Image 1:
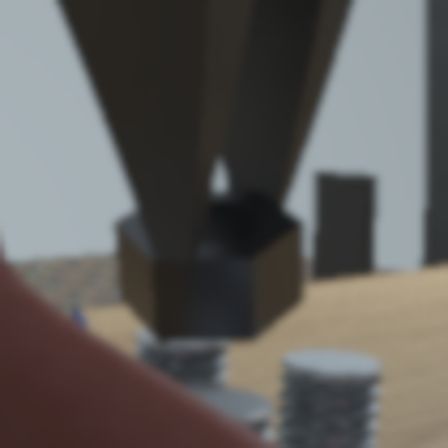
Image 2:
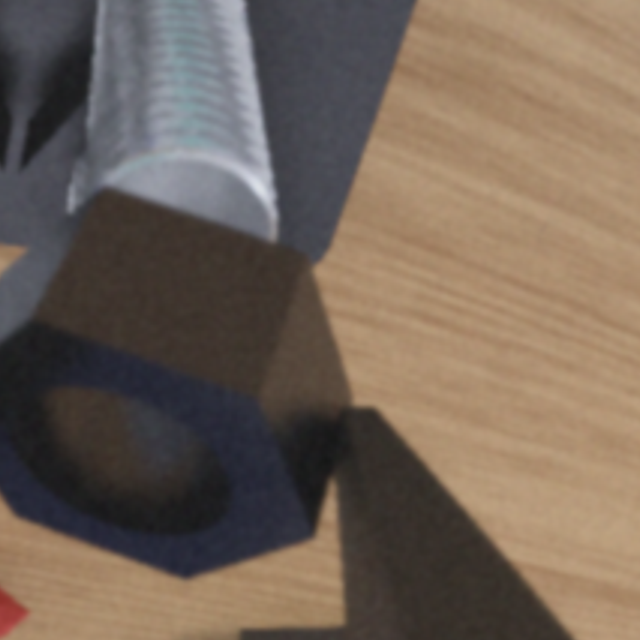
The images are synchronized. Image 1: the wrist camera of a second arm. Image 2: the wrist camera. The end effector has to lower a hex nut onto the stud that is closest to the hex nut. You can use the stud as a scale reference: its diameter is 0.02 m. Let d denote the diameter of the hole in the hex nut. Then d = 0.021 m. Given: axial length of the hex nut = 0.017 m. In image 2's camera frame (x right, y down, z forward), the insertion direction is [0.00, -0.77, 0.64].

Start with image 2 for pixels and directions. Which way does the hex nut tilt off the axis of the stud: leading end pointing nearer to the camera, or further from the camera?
nearer
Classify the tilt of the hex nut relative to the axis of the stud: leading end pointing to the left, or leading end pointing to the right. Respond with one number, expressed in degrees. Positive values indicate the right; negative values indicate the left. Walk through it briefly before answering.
Leading end at (176, 331)
10 mm back along its center line: (143, 407)
If it were straight, that would be at (178, 406)
The difference has a component of 35.0 px to the left
At about 10.94 px/mm, that's 35.0 / 10.94 = 3.2 mm
Its tail end leans asin(3.2 / 10) = 19° that way, so its leading end points to the right
Answer: 19
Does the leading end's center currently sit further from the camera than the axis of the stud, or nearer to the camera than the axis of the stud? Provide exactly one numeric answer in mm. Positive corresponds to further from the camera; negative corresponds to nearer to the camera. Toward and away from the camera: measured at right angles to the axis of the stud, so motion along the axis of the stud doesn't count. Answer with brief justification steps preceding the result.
Image 2: leading end at (176, 331), stud at (179, 234)
Image 1: leading end at (211, 301), stud at (182, 334)
Let g be the gap along the axis, d the offset away from image 2's camera, and s the offset to the right in image 2
s ≈ -0.6 mm
In image 2 it looks 9.4 mm out along the axis: 0.61 g + 0.79 d = 9.4
In image 1 it looks 6.6 mm out along the axis: 0.98 g - 0.08 d + 0.17 s = 6.6
Solving: g = 7.3 mm, d = 6.2 mm
Answer: 6.2
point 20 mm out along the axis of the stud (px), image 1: (185, 234)
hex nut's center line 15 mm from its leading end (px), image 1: (208, 231)
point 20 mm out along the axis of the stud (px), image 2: (184, 379)
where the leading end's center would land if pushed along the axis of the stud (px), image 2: (175, 282)
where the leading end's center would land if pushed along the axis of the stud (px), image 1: (209, 338)
